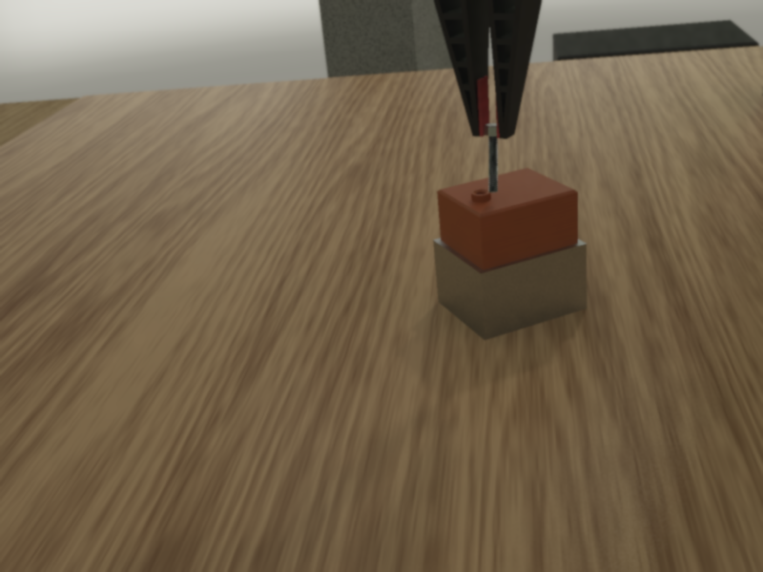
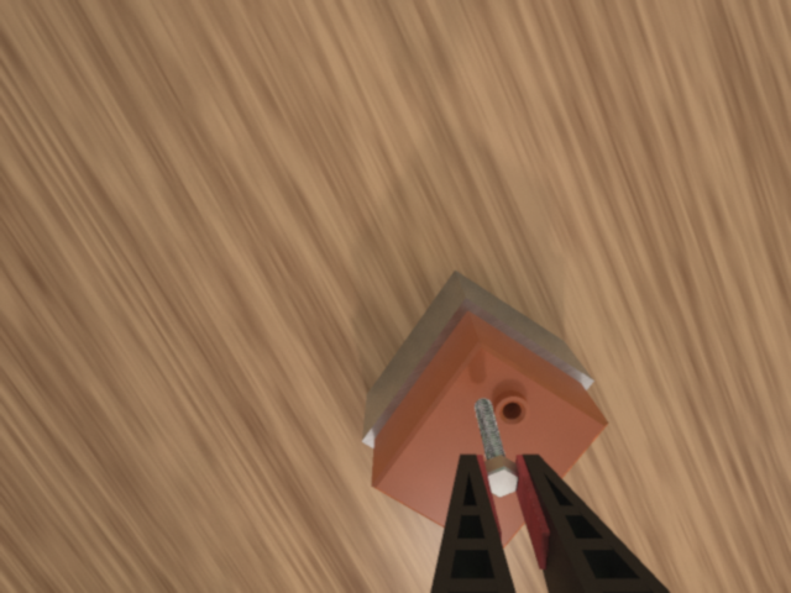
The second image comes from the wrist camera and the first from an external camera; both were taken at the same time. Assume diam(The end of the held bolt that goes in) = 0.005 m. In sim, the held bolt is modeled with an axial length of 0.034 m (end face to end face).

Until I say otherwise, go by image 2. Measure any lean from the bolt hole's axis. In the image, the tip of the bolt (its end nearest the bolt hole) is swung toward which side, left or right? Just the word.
right

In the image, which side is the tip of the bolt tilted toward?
Right

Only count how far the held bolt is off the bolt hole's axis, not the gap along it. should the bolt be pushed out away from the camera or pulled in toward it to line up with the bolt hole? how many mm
pushed out away from the camera, 6.5 mm

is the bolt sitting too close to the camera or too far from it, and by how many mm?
too close to the camera, 6.5 mm

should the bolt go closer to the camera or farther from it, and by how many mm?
farther from the camera, 6.5 mm

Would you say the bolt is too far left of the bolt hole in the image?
Yes

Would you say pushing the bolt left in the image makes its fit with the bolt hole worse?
Yes

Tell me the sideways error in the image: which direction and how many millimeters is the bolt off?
Left, 7.3 mm

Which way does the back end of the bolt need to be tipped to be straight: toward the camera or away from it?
The back end needs to be tipped toward the camera.

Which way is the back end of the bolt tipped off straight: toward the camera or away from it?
The back end is tipped away from the camera.

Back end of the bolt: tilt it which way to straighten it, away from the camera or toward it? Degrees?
Toward the camera, 5.2°
